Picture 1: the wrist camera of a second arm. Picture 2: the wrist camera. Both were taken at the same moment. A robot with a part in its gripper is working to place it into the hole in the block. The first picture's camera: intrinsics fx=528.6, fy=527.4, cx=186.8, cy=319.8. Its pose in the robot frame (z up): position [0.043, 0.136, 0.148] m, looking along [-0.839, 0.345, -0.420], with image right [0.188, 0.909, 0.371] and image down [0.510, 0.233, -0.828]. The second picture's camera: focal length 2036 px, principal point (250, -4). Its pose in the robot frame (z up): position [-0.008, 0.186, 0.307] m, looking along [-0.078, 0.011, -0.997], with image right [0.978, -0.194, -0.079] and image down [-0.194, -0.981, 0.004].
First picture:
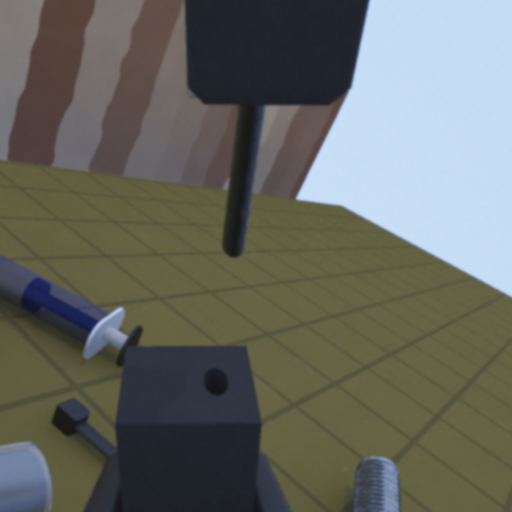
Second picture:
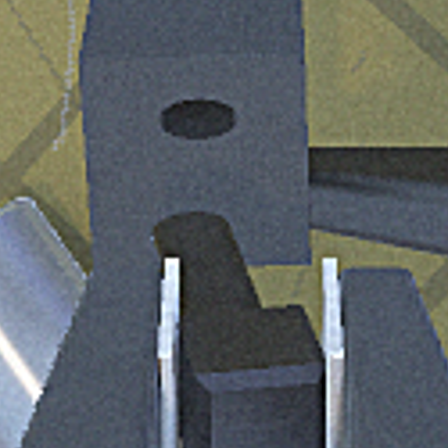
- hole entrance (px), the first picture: (216, 381)
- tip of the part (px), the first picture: (232, 244)
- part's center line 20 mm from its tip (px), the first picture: (250, 117)
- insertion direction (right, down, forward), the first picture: [0.00, 0.85, 0.52]
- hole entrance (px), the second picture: (198, 119)
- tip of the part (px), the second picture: (190, 230)
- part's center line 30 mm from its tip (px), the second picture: (250, 396)
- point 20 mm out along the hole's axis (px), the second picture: (193, 211)
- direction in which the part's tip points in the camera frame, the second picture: [-0.18, -0.31, 0.93]
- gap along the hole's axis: 26.9 mm
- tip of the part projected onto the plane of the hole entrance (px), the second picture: (198, 103)
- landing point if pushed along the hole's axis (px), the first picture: (226, 381)
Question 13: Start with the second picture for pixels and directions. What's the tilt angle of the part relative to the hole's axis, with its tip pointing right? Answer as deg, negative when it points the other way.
-10
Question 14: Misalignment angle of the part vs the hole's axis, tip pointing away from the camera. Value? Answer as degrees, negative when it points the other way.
4
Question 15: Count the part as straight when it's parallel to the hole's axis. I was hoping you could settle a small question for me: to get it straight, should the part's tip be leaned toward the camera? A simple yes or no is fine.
Yes
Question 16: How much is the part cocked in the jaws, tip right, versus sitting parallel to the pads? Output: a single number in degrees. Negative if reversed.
-10
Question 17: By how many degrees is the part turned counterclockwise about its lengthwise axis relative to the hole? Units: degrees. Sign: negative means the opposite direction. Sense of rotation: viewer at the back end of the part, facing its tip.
-2
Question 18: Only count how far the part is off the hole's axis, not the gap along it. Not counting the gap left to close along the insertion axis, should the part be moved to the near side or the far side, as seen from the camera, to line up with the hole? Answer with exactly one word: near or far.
far
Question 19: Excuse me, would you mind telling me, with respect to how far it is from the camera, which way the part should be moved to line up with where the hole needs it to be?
Farther from the camera
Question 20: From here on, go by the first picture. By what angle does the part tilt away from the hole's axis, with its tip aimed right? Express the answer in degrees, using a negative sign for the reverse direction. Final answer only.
-4
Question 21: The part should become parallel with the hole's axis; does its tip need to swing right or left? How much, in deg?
right, 4°
